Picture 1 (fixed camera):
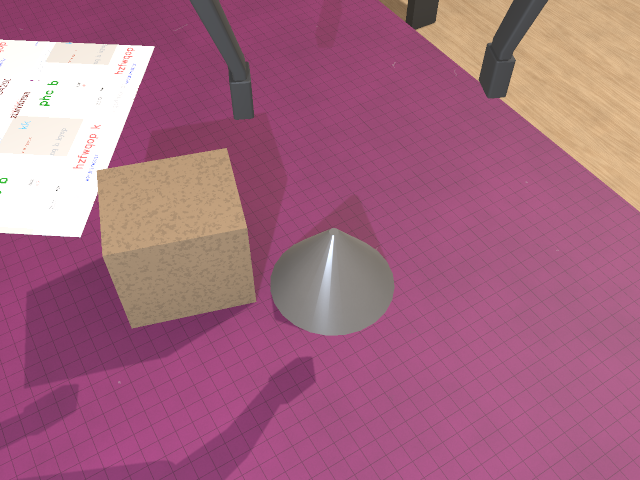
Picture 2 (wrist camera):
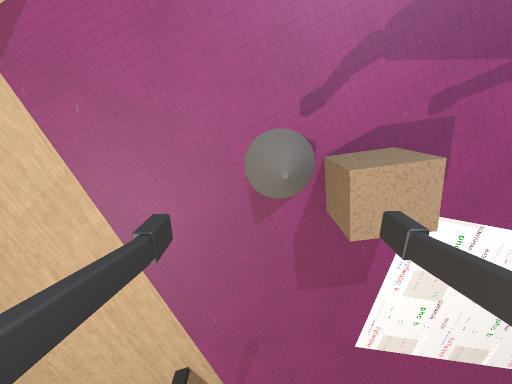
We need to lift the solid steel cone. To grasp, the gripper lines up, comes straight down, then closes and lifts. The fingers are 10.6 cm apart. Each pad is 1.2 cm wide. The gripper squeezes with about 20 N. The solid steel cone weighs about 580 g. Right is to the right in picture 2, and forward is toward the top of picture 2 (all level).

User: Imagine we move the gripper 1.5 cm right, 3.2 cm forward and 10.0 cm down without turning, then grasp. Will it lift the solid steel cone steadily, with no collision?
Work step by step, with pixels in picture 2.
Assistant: Open fingertips: (224, 142) and (344, 141)
Their height above the table: 3.3 cm
Way in: clear.
Between the pads: nothing. They close 0.8 cm to the side of it.
Answer: No.
